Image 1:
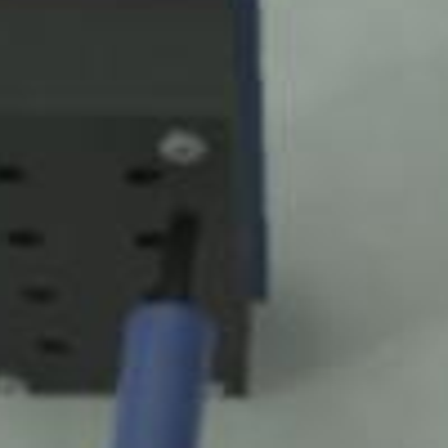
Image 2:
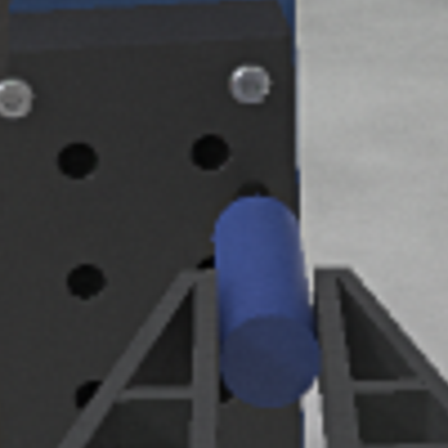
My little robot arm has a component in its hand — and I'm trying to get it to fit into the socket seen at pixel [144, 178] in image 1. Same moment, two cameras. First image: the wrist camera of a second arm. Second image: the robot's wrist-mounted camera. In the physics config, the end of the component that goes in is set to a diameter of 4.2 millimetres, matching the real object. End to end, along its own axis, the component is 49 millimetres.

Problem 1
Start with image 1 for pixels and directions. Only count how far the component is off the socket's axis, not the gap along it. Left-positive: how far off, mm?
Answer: -5.1 mm
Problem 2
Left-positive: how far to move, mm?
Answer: 5.1 mm
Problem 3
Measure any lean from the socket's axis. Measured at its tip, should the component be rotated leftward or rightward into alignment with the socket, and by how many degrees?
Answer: Leftward, 4°
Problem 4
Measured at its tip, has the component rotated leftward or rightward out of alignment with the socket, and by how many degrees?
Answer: Rightward, 4°
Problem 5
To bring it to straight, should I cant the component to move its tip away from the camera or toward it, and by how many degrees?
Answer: Tip toward the camera, 2°
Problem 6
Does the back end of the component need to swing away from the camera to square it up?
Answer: Yes
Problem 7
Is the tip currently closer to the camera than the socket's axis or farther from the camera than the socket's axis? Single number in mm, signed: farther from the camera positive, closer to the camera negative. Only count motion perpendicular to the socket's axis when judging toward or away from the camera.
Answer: 4.5
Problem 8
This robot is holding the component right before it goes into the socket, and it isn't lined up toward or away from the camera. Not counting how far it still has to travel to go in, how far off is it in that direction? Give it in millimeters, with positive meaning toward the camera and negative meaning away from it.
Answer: -4.5 mm
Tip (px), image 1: (186, 217)
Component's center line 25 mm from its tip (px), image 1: (160, 406)
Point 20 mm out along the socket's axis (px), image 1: (135, 333)
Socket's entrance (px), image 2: (210, 153)
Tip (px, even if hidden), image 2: (252, 195)
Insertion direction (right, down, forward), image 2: [-0.13, -0.36, 0.92]
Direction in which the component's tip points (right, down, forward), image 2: [-0.05, -0.32, 0.95]
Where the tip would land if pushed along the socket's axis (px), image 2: (250, 188)
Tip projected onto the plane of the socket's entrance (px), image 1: (187, 199)
